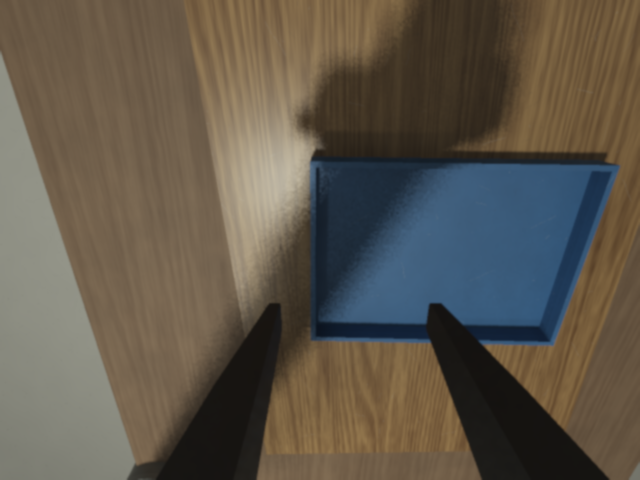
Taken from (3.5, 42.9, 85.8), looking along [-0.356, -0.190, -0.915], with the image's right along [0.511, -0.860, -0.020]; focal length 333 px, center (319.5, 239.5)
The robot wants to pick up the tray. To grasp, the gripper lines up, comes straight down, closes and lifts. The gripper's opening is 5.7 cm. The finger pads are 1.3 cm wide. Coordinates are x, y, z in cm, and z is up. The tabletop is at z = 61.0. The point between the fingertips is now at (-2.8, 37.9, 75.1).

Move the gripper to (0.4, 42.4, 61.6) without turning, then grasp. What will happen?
The fingers miss it, and close on air.

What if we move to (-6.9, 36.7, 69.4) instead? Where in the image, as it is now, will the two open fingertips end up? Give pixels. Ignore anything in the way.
(277, 313) and (372, 313)

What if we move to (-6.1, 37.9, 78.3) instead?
(223, 441) and (391, 443)

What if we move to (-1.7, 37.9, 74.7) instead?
(296, 288) and (442, 288)

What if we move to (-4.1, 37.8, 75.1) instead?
(268, 338) and (409, 339)

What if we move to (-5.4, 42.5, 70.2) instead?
(192, 256) and (300, 255)

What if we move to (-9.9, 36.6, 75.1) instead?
(233, 432) and (354, 433)

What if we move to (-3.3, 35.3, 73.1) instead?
(330, 320) and (453, 320)

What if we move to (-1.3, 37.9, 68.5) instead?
(308, 224) and (411, 223)
